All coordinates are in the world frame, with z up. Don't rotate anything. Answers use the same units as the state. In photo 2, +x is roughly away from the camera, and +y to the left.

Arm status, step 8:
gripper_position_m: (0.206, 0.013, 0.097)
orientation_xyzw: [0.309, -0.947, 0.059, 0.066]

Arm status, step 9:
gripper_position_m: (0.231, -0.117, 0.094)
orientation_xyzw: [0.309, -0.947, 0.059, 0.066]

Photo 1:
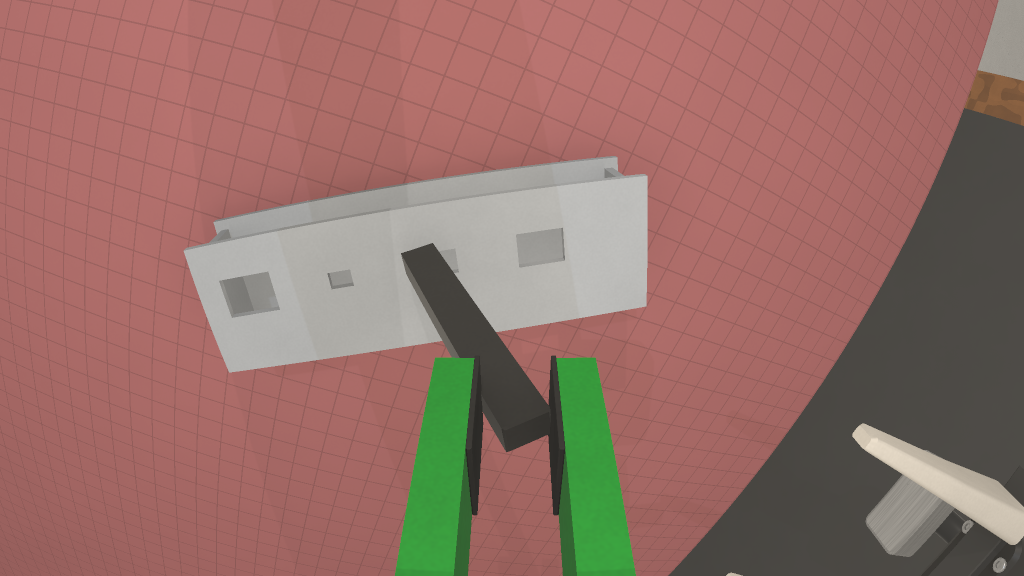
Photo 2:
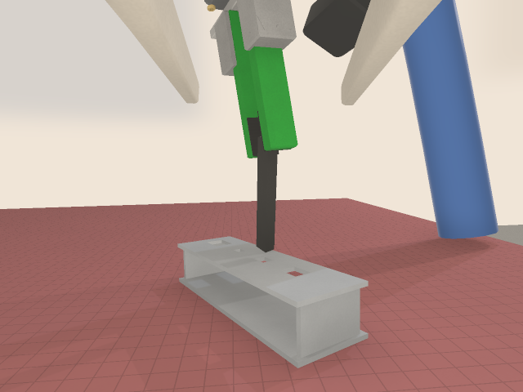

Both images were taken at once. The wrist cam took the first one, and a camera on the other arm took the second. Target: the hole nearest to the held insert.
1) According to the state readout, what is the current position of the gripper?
(0.231, -0.117, 0.094)

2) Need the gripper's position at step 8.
(0.206, 0.013, 0.097)
